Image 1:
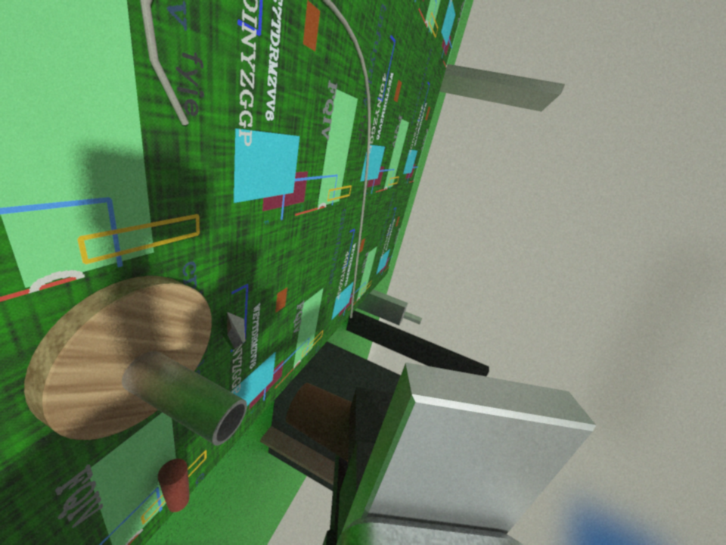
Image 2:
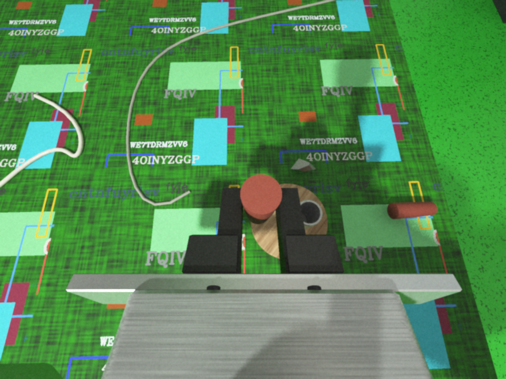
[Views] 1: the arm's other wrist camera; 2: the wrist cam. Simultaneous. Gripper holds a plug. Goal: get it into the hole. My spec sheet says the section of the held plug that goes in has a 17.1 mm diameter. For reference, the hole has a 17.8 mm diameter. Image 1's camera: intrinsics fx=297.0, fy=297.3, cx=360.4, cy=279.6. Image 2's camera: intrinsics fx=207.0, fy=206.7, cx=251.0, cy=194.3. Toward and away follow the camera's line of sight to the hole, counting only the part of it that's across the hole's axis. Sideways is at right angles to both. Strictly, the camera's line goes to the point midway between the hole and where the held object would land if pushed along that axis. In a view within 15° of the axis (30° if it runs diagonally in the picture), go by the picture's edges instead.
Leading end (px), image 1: (297, 402)
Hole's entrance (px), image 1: (231, 422)
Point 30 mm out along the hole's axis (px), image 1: (284, 453)
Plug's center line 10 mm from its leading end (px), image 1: (321, 415)
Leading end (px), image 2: (258, 212)
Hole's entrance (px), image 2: (309, 212)
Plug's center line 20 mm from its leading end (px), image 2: (259, 205)
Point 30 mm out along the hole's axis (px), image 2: (321, 204)
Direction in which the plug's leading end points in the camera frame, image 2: [0.00, 0.27, 0.96]
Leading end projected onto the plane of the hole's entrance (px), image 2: (256, 220)
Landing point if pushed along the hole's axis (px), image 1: (222, 362)
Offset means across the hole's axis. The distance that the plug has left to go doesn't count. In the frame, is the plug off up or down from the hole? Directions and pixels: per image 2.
down
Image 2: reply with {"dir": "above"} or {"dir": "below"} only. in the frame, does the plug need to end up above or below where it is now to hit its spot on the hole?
{"dir": "above"}
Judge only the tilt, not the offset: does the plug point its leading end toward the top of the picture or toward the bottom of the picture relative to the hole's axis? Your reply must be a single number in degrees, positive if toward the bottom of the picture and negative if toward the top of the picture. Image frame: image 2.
0
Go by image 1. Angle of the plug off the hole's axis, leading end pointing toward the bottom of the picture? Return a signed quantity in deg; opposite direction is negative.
0
